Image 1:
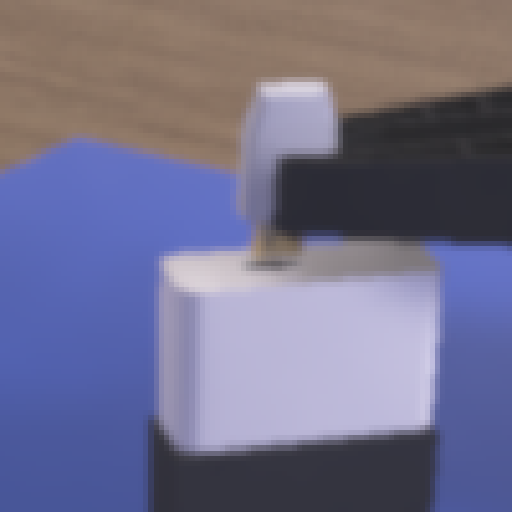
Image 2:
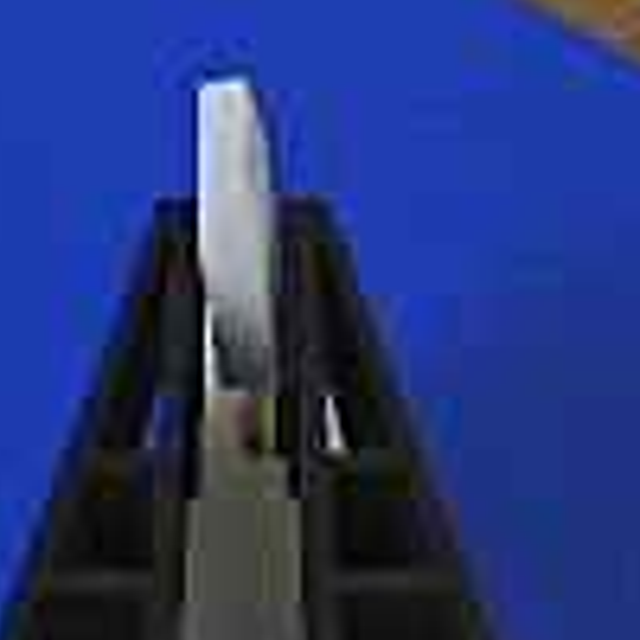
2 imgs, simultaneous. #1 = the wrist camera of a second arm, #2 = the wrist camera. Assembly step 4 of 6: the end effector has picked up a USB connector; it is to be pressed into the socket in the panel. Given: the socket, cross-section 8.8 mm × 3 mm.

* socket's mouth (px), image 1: (271, 265)
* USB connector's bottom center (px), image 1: (276, 254)
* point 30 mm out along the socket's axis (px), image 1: (279, 69)
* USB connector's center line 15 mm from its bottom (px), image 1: (285, 165)
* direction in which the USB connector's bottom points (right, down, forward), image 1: [-0.10, 0.74, 0.67]
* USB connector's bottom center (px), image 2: (259, 401)
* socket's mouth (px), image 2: (267, 418)
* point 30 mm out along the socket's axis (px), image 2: (296, 105)
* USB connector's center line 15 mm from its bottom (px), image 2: (240, 249)
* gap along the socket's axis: 2 mm
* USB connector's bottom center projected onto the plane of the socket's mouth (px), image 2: (258, 421)
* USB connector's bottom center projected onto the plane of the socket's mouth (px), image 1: (276, 266)
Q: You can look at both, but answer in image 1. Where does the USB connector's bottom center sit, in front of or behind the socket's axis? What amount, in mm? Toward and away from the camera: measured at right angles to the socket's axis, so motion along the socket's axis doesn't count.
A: in front, 1 mm
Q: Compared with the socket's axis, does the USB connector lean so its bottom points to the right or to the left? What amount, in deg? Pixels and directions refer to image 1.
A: left, 3°
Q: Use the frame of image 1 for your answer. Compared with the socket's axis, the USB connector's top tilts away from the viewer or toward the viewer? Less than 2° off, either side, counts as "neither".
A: toward
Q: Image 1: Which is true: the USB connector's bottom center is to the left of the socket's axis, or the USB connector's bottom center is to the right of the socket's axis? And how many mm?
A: right, 1 mm
